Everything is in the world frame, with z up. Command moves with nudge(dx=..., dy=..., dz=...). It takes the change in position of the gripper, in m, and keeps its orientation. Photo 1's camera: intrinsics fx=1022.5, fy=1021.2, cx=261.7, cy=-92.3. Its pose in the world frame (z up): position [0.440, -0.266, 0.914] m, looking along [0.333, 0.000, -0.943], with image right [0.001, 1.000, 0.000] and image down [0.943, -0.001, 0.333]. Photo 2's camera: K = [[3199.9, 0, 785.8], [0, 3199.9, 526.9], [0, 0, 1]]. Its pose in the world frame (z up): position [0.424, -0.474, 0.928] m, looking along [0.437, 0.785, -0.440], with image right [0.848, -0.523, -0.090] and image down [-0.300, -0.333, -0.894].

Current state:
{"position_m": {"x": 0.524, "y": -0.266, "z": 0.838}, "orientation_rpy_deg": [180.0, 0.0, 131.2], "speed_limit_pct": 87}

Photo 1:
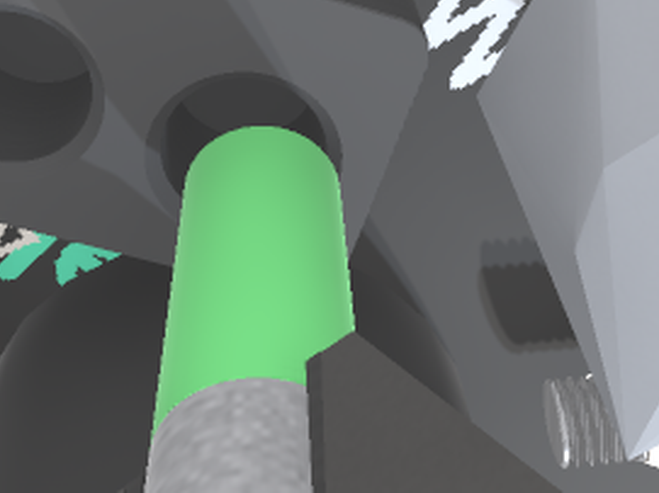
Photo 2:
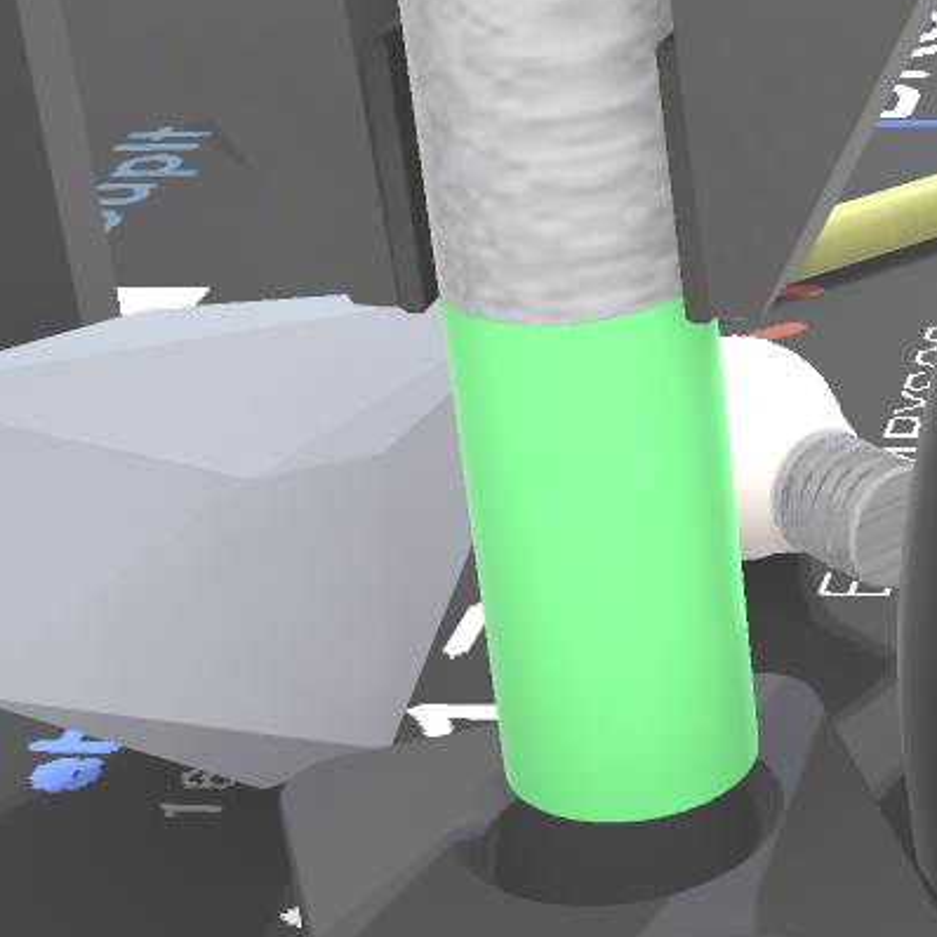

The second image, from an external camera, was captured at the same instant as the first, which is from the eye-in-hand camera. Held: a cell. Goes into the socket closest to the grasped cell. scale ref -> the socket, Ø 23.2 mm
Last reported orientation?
[180.0, 0.0, 131.2]
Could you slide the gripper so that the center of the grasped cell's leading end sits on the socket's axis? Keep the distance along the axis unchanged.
nudge(dx=-0.003, dy=-0.003, dz=0.000)
